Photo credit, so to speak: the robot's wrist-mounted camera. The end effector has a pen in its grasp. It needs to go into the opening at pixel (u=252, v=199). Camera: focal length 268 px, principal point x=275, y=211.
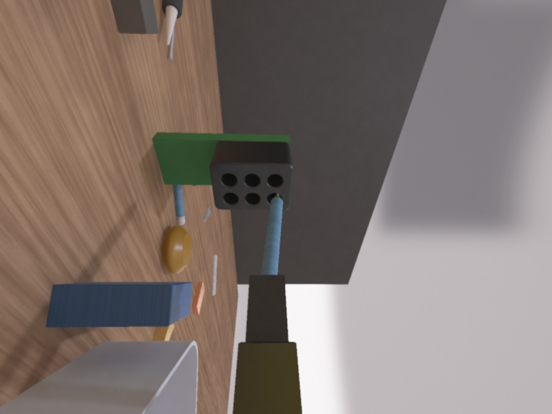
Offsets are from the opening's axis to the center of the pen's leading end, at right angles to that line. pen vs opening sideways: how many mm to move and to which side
21.5 mm, left
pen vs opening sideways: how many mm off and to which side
21.5 mm, right
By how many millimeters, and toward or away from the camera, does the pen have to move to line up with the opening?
20.4 mm away from the camera.
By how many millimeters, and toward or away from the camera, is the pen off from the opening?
20.4 mm toward the camera.
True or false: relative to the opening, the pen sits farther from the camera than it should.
False
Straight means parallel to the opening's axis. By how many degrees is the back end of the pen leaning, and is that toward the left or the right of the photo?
5°, toward the left.
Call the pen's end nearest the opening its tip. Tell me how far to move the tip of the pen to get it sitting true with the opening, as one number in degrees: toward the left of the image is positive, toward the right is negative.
5°
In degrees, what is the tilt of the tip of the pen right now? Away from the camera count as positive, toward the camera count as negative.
+2°
